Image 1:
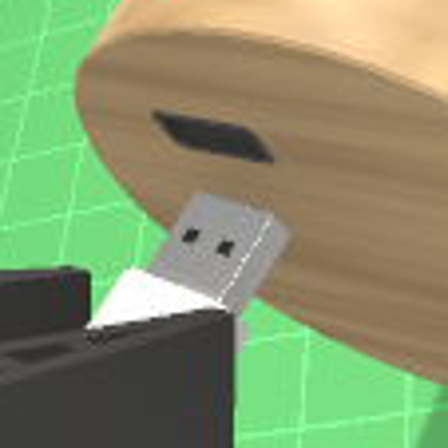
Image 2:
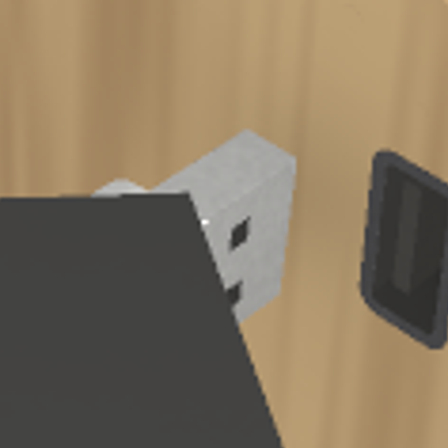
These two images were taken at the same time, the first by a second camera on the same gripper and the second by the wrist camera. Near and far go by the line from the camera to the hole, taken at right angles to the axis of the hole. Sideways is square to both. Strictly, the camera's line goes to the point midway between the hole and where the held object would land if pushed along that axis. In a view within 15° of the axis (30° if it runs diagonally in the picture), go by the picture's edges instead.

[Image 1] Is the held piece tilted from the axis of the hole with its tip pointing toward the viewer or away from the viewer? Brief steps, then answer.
Tip at (244, 211)
10 mm back along its center line: (197, 283)
If it were straight, that would be at (203, 285)
The difference has a component of 1.4 px away from the viewer
At about 2.51 px/mm, that's 1.4 / 2.51 = 0.6 mm
Its back end leans asin(0.6 / 10) = 3° that way, so its tip points toward the viewer
Answer: toward
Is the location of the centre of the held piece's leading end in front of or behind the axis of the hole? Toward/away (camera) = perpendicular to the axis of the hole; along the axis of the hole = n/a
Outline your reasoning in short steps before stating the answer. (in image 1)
Image 1: tip at (244, 211), hole at (212, 137)
Image 2: tip at (264, 211), hole at (410, 250)
Let g be the gap along the axis, d the offset away from image 1's camera, and s the offset to the right in image 1
s ≈ 7.0 mm
In image 1 it looks 5.5 mm out along the axis: 0.93 g + 0.37 d - 0.01 s = 5.5
In image 2 it looks -8.2 mm across the axis (down is positive): -0.97 d - 0.22 s = -8.2
Solving: g = 3.3 mm, d = 6.9 mm
Answer: behind
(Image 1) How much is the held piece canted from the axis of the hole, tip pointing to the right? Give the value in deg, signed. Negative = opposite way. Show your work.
Tip at (244, 211)
10 mm back along its center line: (197, 283)
If it were straight, that would be at (203, 285)
The difference has a component of 5.7 px to the left
At about 9.09 px/mm, that's 5.7 / 9.09 = 0.6 mm
Its back end leans asin(0.6 / 10) = 3° that way, so its tip points to the right
Answer: 3
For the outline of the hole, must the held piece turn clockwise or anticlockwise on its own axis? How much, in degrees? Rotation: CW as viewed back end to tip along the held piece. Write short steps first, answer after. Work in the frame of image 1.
Across its tip, its midline runs from (206, 198) to (284, 223)
Matched to the hole, that would run from (205, 198) to (284, 224)
So it's rolled about 1° anticlockwise
Answer: clockwise, 1 deg
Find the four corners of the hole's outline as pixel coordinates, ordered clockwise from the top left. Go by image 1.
(158, 116), (247, 131), (268, 159), (180, 142)
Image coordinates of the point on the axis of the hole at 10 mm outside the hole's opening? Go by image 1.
(169, 213)
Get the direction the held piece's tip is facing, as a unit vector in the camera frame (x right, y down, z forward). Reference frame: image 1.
[0.52, -0.74, 0.43]
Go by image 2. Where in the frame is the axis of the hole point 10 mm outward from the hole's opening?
(315, 331)
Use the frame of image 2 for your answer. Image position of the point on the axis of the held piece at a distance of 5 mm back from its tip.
(216, 244)
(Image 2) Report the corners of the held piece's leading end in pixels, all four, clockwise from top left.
(247, 126), (299, 157), (281, 295), (231, 263)
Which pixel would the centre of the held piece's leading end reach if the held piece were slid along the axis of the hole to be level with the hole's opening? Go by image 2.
(294, 188)
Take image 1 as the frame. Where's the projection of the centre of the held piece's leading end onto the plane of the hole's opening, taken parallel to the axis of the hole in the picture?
(256, 187)
